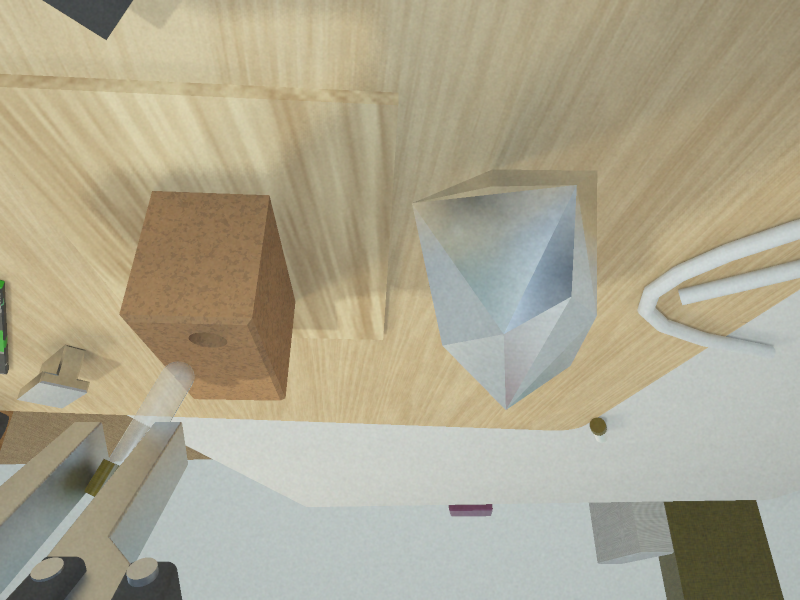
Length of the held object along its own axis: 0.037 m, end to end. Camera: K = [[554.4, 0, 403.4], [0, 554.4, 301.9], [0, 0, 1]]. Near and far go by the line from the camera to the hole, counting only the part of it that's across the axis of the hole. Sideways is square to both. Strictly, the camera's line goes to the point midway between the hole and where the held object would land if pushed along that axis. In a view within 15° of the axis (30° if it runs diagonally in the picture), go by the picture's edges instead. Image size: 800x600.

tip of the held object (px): (185, 363)
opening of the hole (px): (208, 340)
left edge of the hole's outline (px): (188, 337)
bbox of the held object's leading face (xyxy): [179, 360, 192, 366]
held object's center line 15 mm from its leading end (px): (154, 415)
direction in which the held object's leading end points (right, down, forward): [0.36, -0.83, 0.42]
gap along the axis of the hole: 4.7 mm
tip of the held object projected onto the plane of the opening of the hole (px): (189, 346)

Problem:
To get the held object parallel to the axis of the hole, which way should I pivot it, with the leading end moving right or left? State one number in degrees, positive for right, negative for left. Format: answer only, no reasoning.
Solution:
-18.9

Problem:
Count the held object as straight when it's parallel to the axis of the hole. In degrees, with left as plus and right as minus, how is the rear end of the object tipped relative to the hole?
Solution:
+18.9°

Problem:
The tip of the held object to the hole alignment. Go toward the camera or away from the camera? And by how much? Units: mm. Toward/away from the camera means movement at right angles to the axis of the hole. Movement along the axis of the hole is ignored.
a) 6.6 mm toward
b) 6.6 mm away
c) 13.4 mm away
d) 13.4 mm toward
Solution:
a

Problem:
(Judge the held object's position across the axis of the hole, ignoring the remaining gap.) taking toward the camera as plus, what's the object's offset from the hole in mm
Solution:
-6.6 mm

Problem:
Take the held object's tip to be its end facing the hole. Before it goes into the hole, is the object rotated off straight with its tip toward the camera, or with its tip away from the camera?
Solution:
It's rotated with its tip toward the camera.

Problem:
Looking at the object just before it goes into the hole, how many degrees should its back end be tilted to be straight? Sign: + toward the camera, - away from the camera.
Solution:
+8.9°
